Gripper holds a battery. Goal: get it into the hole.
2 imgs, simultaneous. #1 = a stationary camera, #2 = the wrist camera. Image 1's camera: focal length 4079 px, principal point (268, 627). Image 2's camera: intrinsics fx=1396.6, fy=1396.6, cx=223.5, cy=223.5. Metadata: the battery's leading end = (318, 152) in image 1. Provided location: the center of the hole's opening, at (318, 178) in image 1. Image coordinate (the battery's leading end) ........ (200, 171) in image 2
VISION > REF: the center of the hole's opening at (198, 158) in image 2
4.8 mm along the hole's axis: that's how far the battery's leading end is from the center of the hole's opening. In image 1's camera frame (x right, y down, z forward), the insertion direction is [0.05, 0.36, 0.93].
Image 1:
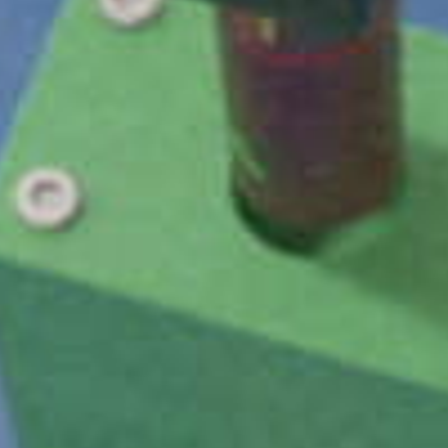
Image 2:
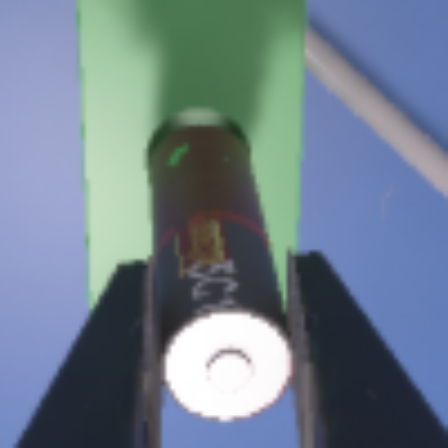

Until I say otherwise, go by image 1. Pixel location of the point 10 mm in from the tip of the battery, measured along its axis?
(313, 92)
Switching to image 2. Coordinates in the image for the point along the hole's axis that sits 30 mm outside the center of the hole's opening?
(212, 258)
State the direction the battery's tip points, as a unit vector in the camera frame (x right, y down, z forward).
[-0.07, -0.44, 0.89]
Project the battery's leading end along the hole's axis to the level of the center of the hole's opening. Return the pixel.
(198, 157)
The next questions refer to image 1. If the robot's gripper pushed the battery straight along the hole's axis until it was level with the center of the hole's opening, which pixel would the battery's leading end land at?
(320, 179)
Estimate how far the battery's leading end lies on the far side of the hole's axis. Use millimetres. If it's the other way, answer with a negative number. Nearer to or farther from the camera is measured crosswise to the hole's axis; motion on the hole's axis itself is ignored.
-0.1
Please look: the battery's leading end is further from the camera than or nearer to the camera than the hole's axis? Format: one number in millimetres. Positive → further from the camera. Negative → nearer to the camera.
-0.1
